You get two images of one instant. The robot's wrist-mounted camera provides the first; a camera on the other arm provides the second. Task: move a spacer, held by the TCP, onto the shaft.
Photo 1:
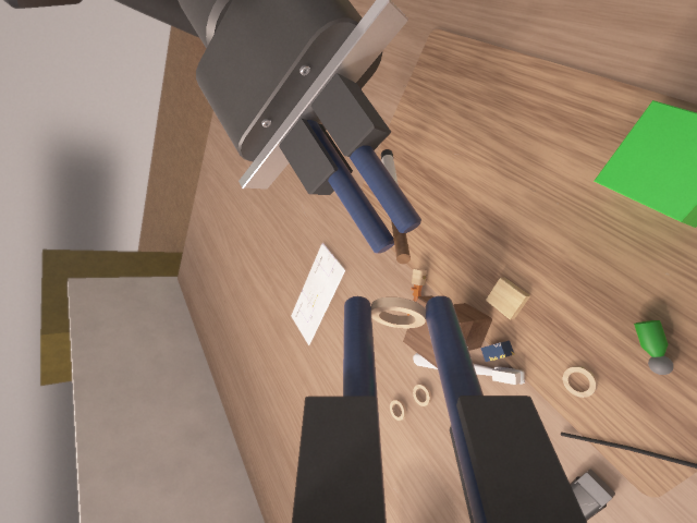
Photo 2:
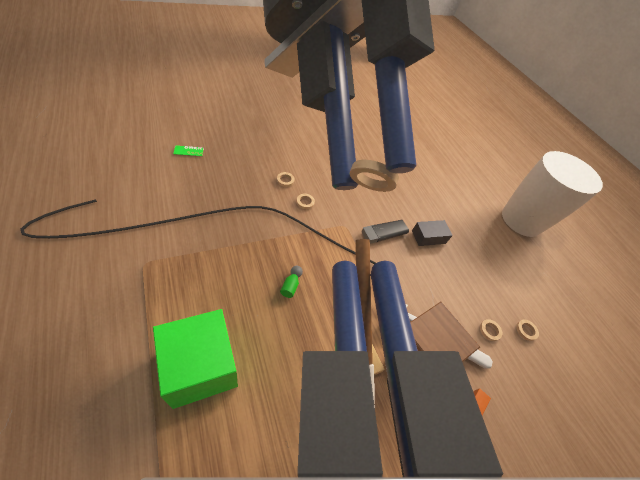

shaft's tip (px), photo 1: (403, 259)
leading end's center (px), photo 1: (398, 308)
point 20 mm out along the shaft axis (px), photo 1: (408, 290)
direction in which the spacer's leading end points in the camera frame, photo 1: [0.18, -0.86, 0.48]
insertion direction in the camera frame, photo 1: [0.00, -0.69, 0.72]
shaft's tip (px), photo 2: (362, 240)
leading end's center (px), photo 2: (372, 180)
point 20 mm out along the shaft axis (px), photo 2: (361, 198)
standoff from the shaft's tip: 28 mm
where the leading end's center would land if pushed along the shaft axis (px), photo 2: (373, 239)
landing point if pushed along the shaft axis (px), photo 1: (392, 262)
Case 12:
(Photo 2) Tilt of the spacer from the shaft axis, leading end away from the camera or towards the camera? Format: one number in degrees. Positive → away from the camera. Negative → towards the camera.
-6
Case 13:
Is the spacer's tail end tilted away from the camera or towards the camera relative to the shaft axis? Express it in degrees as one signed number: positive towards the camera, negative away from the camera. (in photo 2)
-6
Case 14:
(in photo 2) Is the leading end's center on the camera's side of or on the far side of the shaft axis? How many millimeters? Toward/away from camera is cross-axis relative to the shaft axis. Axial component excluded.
camera's side, 2 mm
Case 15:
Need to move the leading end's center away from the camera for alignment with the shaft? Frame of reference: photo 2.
yes
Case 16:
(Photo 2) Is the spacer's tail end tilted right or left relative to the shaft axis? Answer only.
right
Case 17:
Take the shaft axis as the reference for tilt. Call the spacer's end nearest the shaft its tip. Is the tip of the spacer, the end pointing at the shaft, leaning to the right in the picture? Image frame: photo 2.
No
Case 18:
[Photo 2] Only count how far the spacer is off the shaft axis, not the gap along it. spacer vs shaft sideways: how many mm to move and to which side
5 mm, left
